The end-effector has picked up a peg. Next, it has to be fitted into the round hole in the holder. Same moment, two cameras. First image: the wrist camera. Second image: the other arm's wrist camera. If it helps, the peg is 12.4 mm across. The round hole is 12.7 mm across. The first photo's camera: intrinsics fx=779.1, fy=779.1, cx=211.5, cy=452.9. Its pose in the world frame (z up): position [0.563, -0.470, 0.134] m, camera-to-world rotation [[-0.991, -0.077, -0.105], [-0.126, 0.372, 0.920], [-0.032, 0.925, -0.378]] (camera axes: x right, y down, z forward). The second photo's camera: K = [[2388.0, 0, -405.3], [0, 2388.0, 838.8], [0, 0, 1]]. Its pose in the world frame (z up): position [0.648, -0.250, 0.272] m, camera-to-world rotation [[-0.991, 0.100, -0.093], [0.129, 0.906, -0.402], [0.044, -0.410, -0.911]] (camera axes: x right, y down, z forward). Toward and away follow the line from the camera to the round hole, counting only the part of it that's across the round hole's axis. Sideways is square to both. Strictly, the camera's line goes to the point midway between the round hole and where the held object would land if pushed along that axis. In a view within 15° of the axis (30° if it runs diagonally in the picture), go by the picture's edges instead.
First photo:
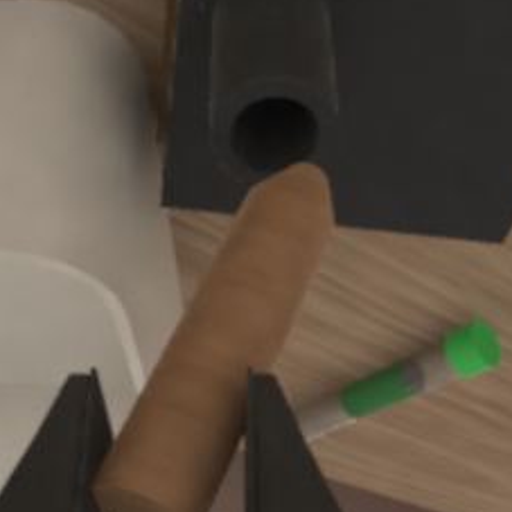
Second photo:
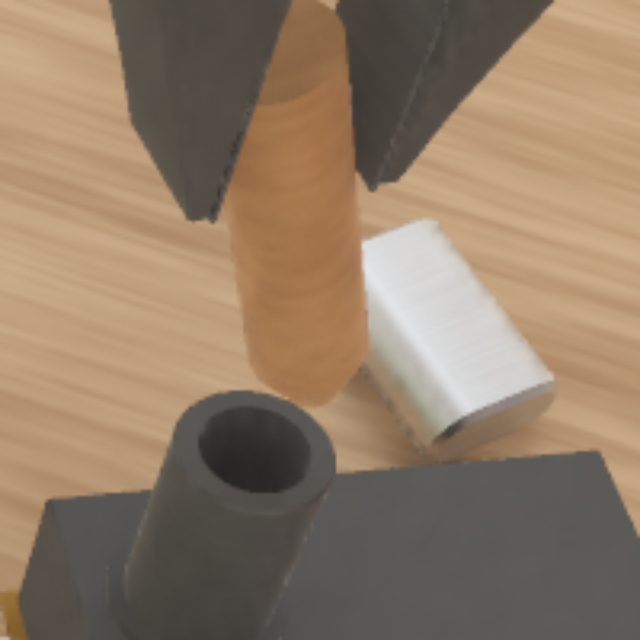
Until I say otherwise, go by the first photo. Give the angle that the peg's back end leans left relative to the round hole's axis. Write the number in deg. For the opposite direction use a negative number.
21.4
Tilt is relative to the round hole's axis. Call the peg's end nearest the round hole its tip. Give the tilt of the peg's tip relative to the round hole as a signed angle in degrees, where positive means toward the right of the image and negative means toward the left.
+21.4°
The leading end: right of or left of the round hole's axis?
right
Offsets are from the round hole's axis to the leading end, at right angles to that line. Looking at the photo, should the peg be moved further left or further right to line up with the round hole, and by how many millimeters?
Further left, 4.2 mm
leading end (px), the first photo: (307, 181)
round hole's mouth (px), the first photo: (274, 136)
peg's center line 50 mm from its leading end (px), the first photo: (154, 490)
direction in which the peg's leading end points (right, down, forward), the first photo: [0.38, -0.81, 0.44]
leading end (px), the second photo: (312, 385)
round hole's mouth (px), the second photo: (255, 449)
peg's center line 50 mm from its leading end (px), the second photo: (276, 75)
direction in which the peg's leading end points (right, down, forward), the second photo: [0.32, 0.40, 0.86]
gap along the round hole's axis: 0.92 cm
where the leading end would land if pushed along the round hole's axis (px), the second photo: (289, 441)
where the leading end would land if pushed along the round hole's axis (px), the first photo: (304, 135)
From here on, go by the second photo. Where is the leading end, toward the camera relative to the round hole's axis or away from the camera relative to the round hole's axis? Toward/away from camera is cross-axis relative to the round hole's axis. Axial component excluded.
away
